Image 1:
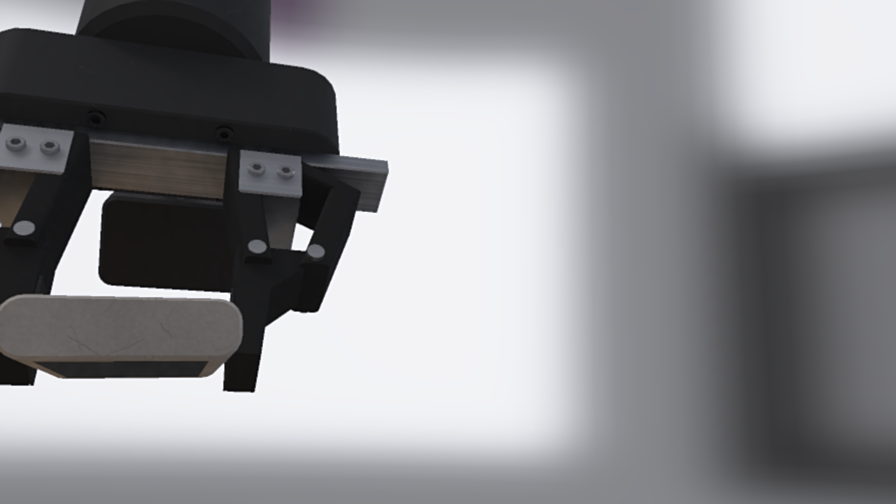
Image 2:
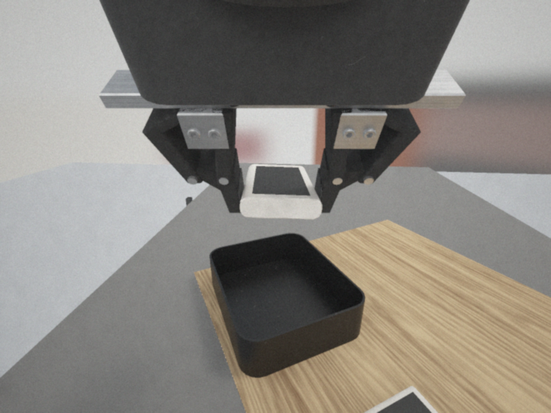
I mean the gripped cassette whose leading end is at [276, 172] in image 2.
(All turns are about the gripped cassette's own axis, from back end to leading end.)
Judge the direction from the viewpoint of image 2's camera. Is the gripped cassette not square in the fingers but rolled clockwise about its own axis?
Yes
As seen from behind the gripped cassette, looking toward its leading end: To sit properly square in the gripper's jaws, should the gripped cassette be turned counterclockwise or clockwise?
Counterclockwise
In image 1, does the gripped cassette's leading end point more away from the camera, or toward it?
Toward
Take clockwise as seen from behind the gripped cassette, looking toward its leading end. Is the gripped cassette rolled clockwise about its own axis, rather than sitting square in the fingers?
Yes
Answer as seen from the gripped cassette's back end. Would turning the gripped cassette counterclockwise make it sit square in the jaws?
Yes
